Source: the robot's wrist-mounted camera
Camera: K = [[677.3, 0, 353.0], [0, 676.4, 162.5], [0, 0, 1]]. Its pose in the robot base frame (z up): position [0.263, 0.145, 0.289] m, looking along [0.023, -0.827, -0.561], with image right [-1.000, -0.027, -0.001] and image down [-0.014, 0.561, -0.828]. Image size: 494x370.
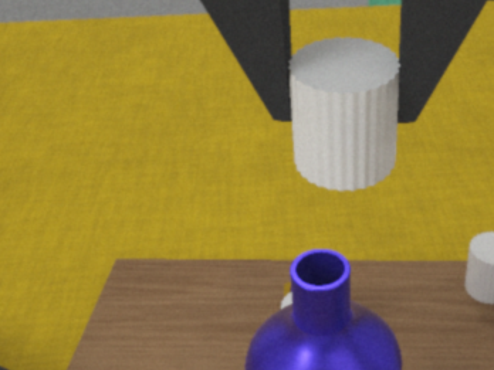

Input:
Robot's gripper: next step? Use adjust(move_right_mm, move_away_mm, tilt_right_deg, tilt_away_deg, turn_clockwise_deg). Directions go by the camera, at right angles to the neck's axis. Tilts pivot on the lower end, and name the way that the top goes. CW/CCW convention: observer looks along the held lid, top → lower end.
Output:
adjust(-5.6, -0.2, 0, 4, 0)
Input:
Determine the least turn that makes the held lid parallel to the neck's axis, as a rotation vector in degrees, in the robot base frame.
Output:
[4, 0, 0]
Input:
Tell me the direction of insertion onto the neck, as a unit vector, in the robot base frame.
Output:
[0.00, 0.00, -1.00]
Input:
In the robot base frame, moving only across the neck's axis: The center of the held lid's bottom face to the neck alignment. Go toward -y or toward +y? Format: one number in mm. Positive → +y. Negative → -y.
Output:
+0.6
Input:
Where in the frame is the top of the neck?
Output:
(320, 268)
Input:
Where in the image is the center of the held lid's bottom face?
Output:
(345, 158)
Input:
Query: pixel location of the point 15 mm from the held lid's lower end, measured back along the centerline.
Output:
(344, 92)
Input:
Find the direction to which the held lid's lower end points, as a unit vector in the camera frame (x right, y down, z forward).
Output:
[0.00, 0.79, 0.62]
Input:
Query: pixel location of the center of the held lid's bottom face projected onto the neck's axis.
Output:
(315, 159)
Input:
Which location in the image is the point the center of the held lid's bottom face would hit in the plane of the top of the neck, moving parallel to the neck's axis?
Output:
(346, 267)
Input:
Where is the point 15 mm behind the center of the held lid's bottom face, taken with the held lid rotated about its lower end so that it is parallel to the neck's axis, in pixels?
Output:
(344, 89)
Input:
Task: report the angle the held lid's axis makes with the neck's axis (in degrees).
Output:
4.1
